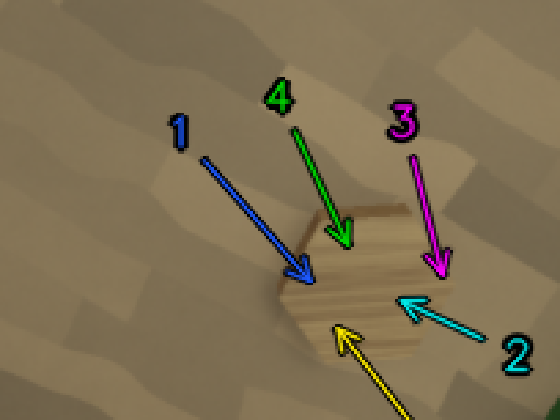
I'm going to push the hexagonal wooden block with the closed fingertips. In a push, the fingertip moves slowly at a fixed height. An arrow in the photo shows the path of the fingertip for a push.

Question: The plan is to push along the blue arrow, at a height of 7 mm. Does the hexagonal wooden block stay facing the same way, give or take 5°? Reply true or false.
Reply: false
